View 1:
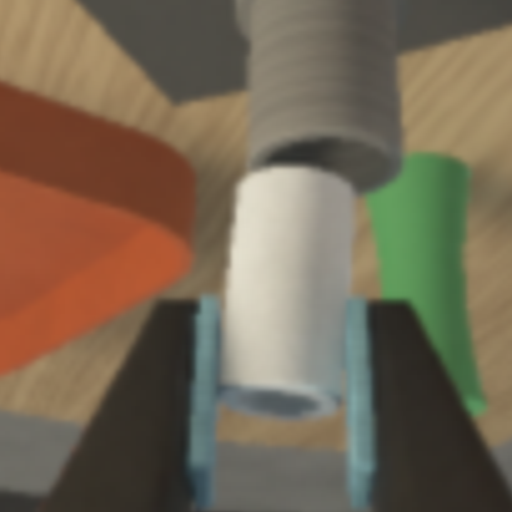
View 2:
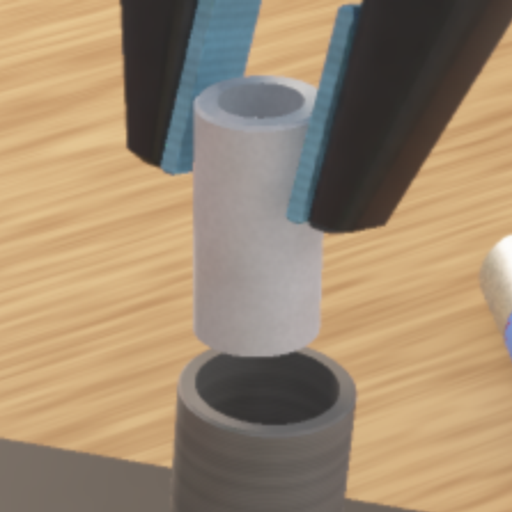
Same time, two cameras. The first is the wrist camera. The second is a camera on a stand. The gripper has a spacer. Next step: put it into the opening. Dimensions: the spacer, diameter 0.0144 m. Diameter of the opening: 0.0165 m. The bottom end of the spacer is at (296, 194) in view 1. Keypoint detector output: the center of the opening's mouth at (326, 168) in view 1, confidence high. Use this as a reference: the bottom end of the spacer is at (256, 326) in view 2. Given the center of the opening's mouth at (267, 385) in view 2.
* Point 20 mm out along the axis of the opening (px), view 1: (328, 312)
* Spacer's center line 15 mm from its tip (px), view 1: (287, 304)
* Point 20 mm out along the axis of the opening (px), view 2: (280, 230)
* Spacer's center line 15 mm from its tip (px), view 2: (258, 206)
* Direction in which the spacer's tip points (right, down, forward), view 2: [0.04, 0.81, 0.58]
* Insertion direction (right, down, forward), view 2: [0.00, 0.78, 0.63]
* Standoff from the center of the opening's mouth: 5.1 mm
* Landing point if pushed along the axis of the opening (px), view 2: (252, 364)
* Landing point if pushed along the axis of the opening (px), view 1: (296, 159)
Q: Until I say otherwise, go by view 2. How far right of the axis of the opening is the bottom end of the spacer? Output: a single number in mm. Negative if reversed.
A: -1.8
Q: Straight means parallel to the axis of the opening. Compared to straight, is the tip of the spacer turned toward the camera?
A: Yes
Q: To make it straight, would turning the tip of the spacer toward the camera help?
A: No
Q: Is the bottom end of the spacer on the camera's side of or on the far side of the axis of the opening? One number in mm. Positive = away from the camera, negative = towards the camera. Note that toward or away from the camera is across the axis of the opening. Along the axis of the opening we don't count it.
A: +4.2
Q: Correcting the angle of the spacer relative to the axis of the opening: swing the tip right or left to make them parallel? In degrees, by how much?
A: 3 deg left
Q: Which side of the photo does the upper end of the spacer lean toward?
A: The left.
